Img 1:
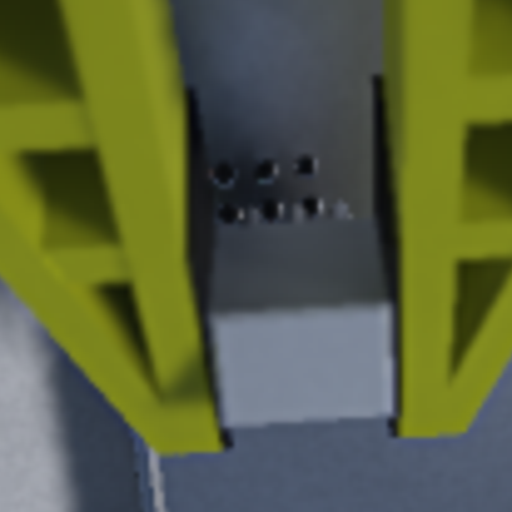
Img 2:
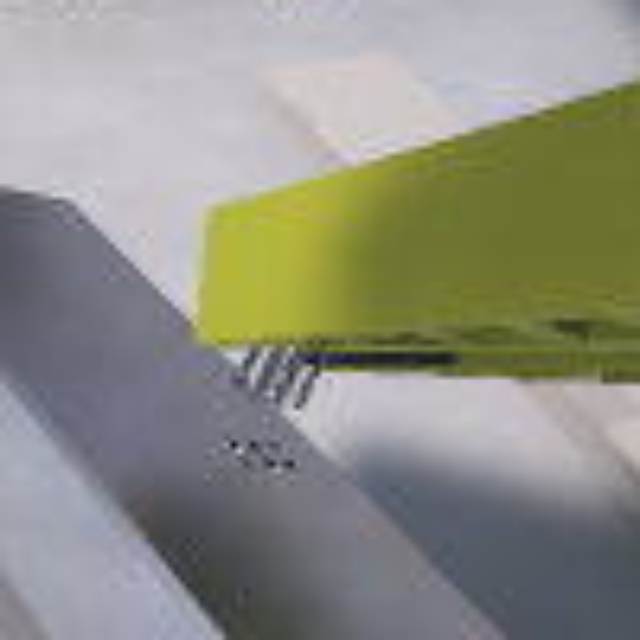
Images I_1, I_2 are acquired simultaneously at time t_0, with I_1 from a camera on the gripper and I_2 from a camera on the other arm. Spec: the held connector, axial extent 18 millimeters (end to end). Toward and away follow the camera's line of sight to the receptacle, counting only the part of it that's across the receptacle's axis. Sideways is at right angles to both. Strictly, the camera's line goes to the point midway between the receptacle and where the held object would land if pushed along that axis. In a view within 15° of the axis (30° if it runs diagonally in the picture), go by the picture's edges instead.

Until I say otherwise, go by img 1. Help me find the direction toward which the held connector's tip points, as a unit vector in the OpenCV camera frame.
[-0.06, -0.50, 0.86]
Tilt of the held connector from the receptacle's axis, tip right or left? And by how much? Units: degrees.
4° right
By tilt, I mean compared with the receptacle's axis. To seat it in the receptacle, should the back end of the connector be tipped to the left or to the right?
right
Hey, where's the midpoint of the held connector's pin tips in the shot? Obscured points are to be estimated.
(298, 232)
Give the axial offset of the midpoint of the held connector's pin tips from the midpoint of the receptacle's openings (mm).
5
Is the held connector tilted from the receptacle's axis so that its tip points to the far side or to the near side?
near side
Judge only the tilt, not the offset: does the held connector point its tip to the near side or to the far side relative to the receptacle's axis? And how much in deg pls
5° to the near side
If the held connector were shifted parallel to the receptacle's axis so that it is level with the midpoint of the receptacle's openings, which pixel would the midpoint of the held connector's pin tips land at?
(292, 211)
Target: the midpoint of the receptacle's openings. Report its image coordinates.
(267, 191)
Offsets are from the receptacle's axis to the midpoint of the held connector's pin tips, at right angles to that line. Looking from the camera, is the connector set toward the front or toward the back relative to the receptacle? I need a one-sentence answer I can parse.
It is set toward the back.
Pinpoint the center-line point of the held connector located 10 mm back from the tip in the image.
(301, 302)
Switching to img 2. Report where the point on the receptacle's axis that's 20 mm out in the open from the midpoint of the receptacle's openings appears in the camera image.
(376, 247)
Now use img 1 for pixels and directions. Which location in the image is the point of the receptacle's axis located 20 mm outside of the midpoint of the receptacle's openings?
(288, 293)
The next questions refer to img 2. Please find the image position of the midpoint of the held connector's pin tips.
(267, 396)
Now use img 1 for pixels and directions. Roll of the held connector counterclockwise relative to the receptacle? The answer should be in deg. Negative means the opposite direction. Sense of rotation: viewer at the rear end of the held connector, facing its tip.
0
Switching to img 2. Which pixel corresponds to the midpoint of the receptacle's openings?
(261, 454)
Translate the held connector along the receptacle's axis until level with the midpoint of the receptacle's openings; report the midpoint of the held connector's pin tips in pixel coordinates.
(240, 444)
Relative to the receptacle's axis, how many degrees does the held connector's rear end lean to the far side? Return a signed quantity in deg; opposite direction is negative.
6
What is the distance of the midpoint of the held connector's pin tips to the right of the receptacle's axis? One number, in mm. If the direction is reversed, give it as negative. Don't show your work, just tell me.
-2
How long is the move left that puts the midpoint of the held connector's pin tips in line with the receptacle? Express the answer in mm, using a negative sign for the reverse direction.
-2
